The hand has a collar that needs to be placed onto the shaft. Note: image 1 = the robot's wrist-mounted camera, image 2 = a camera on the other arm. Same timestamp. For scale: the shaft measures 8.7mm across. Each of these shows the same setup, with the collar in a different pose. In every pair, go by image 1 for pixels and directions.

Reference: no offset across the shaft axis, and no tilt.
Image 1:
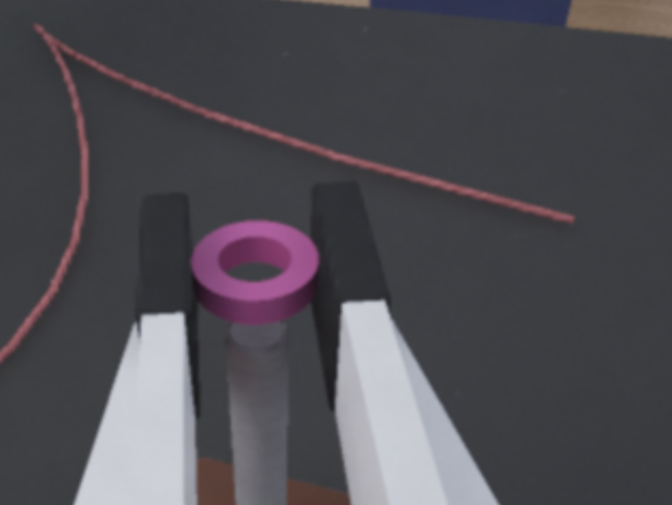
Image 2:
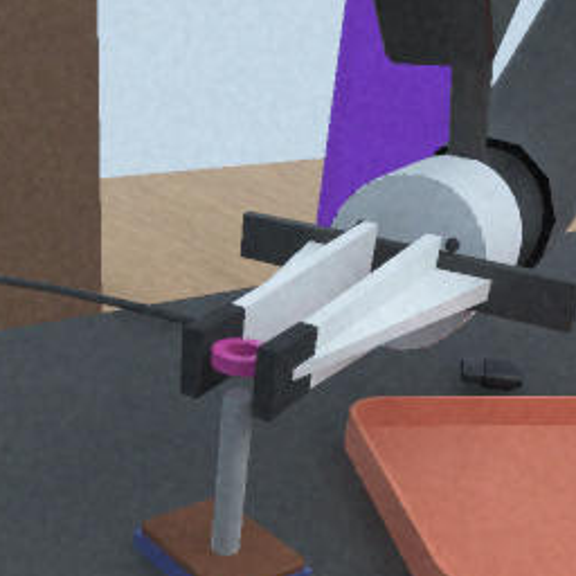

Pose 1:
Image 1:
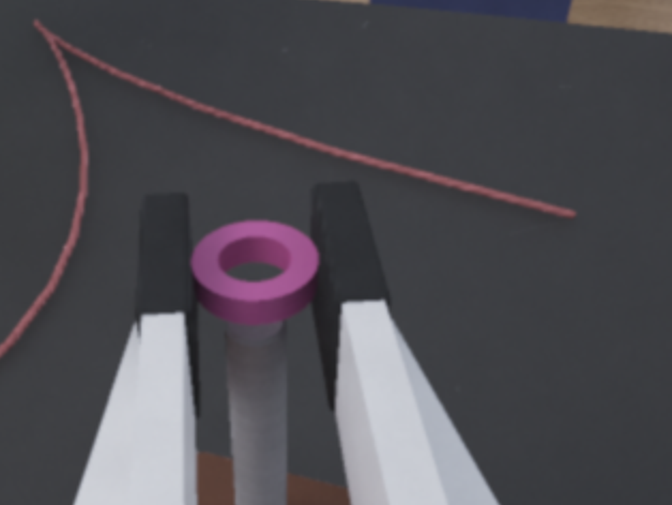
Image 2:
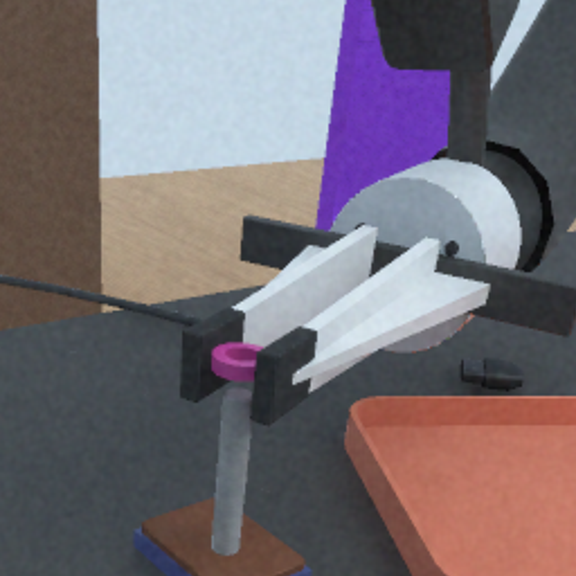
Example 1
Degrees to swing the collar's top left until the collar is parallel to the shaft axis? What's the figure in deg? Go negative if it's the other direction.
0

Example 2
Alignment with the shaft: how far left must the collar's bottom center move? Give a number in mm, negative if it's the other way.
0.1

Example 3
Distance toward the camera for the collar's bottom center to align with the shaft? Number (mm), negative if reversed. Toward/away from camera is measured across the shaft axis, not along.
-0.2

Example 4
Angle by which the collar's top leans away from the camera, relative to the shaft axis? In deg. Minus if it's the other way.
0

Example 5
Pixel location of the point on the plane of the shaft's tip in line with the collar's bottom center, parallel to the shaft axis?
[256, 322]

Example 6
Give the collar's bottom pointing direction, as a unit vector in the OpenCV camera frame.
[0.06, 0.73, 0.68]

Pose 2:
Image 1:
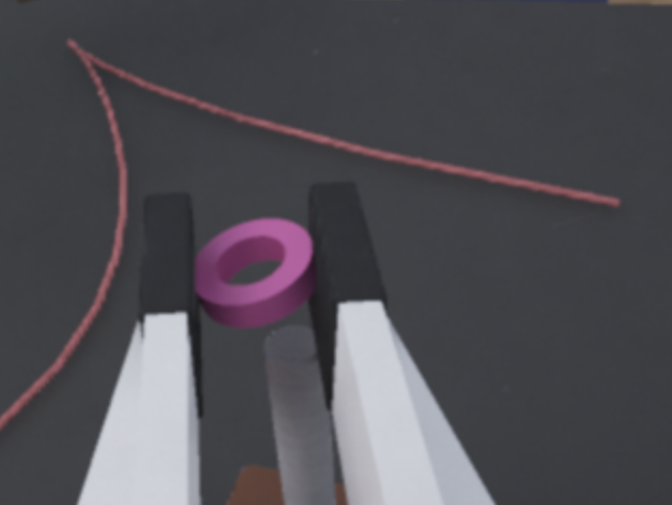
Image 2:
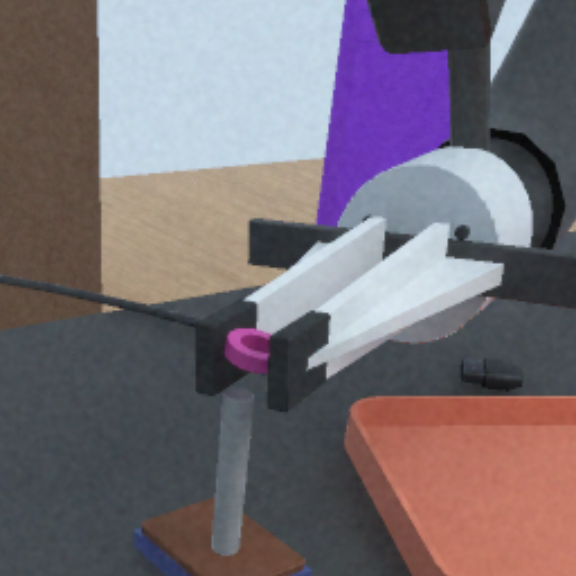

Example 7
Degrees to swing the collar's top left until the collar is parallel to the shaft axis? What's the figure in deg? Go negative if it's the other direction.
-10

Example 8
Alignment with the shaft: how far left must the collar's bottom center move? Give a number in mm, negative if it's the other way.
-3.7

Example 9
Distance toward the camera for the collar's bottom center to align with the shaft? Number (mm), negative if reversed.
0.4

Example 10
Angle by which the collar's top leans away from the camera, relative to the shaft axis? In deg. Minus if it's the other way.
0

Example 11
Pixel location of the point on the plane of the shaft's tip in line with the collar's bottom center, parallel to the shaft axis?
[267, 344]

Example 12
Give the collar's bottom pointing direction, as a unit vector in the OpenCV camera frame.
[0.32, 0.68, 0.66]

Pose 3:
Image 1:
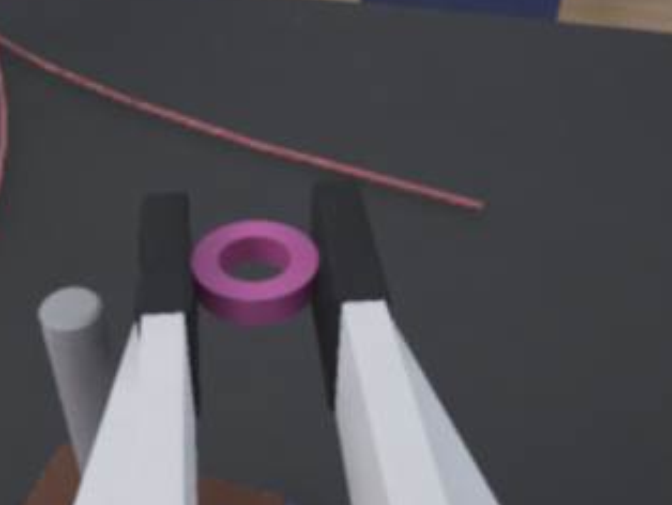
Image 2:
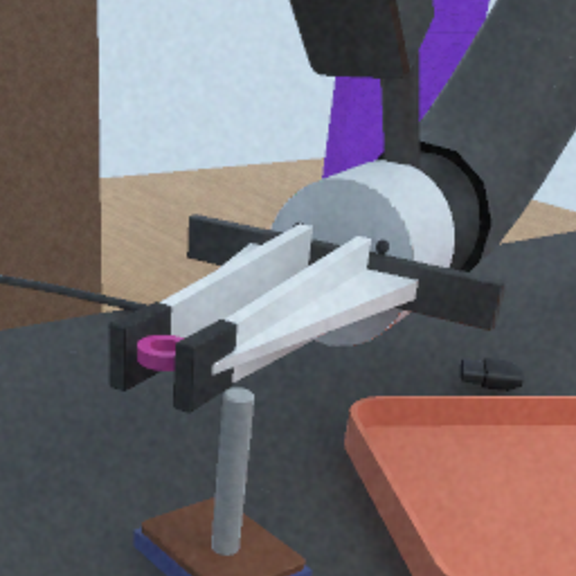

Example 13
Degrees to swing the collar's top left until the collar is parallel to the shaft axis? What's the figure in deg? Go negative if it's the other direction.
0

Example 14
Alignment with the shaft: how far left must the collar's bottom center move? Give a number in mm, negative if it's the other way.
25.1

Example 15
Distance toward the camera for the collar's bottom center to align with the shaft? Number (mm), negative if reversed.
-3.6

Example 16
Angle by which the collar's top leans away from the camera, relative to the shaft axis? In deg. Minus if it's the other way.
0

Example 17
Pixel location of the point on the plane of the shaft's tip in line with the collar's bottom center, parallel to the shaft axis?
[255, 299]

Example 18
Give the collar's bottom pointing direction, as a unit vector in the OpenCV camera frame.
[0.06, 0.73, 0.68]

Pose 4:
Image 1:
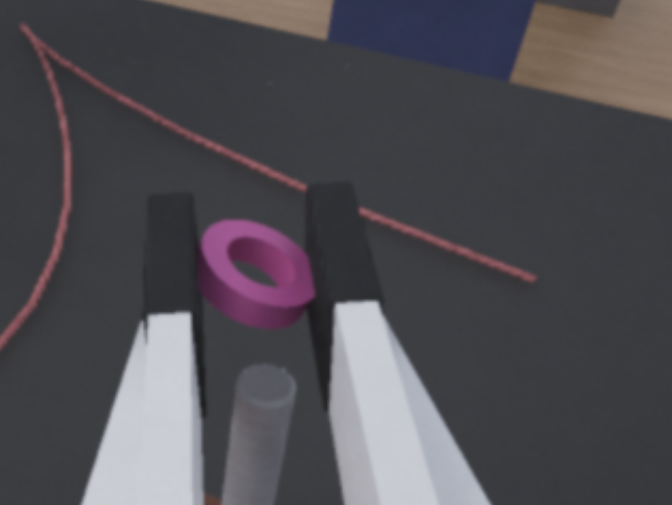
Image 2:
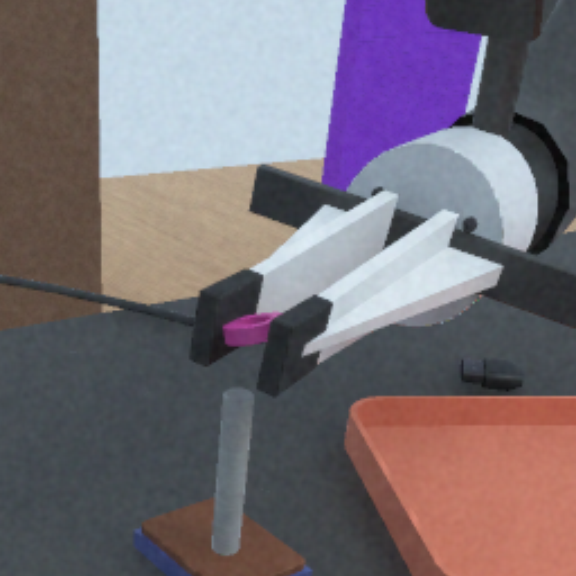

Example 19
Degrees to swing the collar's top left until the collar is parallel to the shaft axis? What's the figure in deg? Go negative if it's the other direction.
17

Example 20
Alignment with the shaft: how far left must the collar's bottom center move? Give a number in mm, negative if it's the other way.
-4.5

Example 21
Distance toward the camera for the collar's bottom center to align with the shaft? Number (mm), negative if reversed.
0.5

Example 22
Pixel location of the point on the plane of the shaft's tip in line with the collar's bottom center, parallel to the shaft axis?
[237, 375]

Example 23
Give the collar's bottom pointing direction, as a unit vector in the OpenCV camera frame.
[-0.35, 0.68, 0.64]
